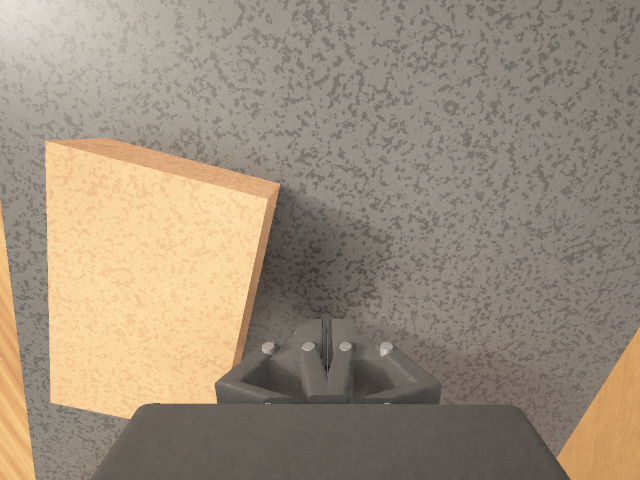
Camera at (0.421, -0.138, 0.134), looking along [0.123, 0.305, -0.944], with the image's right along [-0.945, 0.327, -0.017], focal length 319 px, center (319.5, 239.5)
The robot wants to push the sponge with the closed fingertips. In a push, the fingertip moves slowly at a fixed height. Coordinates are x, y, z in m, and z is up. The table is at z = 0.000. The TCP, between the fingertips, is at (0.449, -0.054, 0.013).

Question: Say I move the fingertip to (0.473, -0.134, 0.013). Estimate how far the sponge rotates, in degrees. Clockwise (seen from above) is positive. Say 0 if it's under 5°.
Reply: -36

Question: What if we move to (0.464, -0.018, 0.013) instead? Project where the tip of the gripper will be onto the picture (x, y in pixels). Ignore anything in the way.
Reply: (322, 406)

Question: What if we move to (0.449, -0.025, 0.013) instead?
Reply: (346, 386)
